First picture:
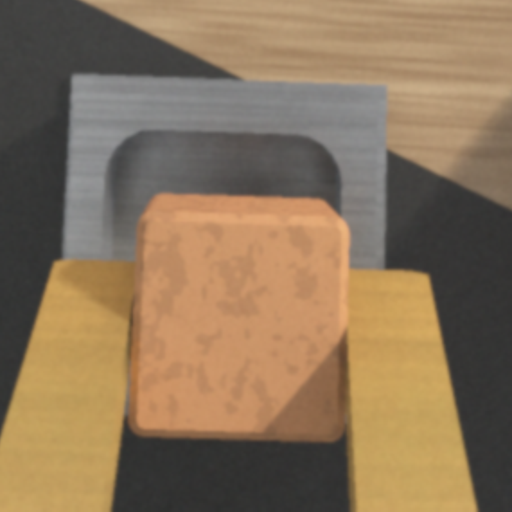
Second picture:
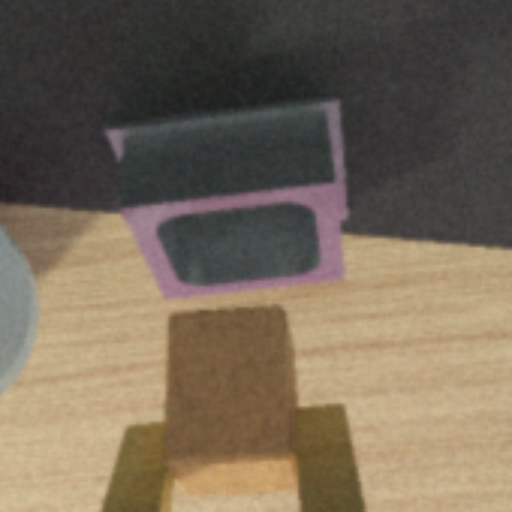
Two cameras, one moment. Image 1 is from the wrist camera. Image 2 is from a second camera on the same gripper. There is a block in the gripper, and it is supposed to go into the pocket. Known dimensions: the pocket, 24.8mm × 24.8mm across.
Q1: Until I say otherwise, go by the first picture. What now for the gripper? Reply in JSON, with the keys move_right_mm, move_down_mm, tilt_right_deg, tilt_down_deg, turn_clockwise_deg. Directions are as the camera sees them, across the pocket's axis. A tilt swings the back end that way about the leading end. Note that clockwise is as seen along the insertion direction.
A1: {"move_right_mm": -1.9, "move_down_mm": -1.8, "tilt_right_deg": -2, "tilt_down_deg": -1, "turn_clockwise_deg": 0}
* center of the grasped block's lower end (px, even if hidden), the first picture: [236, 290]
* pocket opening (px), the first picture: [220, 254]
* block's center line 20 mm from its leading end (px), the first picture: [239, 323]
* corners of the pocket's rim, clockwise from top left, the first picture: [107, 127], [342, 136], [337, 385], [94, 376]
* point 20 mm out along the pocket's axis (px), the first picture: [214, 276]
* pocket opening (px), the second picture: [242, 247]
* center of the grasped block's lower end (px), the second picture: [233, 330]
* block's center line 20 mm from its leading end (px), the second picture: [236, 467]
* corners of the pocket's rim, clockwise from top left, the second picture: [149, 218], [313, 198], [323, 272], [181, 289]
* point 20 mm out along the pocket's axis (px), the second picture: [250, 366]
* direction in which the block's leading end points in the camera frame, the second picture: [-0.02, -0.82, 0.57]
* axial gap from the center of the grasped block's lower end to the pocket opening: 15 mm
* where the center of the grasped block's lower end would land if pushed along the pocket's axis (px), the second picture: [228, 243]
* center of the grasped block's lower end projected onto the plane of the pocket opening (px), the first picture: [238, 272]
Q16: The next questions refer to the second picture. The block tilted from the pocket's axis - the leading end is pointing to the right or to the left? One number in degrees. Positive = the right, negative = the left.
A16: 1.9
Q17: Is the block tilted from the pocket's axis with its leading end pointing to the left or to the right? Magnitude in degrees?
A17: right, 1.9°
